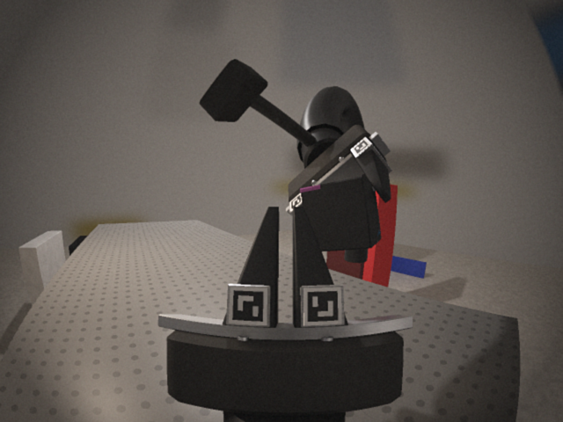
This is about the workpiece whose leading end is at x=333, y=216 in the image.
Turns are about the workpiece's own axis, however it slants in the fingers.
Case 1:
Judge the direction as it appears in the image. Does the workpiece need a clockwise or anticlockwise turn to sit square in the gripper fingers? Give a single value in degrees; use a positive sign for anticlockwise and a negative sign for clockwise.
+28

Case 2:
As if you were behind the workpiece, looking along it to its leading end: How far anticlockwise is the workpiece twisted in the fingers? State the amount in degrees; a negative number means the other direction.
+28

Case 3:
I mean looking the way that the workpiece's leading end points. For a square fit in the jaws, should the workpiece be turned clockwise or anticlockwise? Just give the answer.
clockwise
